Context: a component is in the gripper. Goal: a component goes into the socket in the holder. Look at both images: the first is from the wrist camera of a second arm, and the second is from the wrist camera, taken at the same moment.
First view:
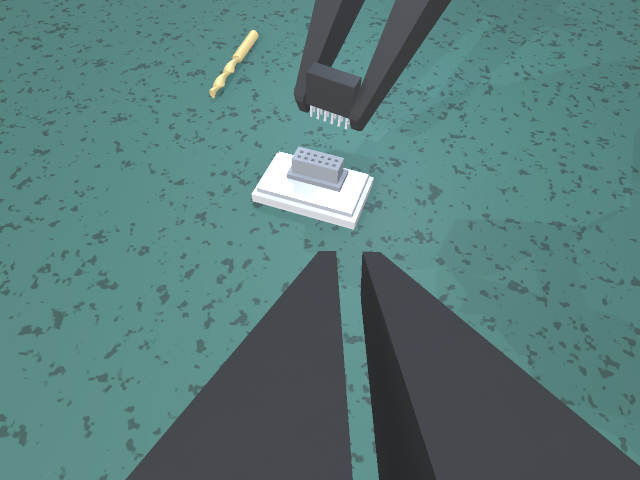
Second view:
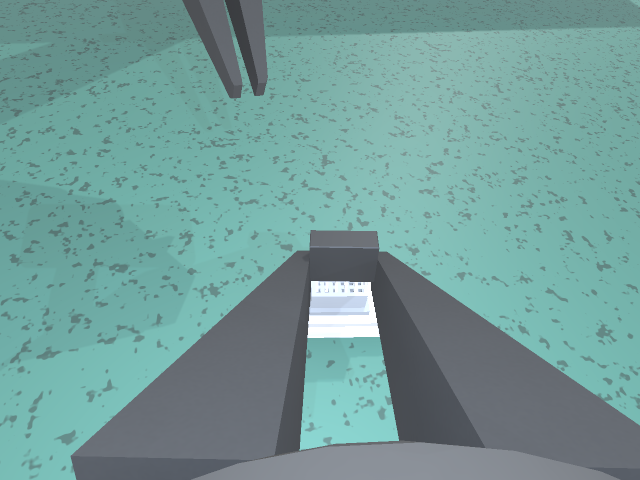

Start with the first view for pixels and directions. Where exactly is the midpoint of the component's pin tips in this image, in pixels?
(330, 119)
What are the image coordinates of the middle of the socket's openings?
(317, 158)
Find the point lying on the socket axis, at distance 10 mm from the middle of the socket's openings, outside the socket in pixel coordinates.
(318, 141)
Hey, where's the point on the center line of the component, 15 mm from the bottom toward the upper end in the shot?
(332, 93)
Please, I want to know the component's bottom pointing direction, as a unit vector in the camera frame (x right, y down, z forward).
[-0.05, 0.56, 0.83]
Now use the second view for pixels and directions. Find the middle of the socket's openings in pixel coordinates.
(339, 286)
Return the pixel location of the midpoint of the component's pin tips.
(340, 287)
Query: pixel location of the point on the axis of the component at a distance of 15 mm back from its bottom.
(342, 259)
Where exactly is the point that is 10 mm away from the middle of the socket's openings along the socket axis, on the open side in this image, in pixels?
(341, 272)
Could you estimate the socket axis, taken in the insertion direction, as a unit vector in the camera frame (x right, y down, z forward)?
[-0.07, 0.67, 0.74]
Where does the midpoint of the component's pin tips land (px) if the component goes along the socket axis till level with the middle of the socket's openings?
(336, 309)
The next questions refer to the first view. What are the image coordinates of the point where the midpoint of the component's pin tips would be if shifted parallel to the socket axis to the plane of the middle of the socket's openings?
(329, 145)
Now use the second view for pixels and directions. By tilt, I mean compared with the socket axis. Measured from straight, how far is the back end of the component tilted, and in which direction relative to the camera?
3°, away from the camera
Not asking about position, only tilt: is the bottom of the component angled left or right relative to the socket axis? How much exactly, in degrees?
5° right
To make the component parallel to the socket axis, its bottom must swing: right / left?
left
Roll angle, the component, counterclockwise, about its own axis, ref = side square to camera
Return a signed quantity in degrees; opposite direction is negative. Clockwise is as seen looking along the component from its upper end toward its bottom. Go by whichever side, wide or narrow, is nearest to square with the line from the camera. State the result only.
4
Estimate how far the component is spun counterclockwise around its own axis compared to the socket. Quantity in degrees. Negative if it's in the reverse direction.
-4
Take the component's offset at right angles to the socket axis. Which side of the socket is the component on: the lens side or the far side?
the lens side
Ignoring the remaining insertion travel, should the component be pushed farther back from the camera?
Yes.
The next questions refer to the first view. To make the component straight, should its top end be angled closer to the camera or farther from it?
It should be angled farther from the camera.
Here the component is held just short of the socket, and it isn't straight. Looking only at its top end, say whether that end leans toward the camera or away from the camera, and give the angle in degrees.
Toward the camera, 5°
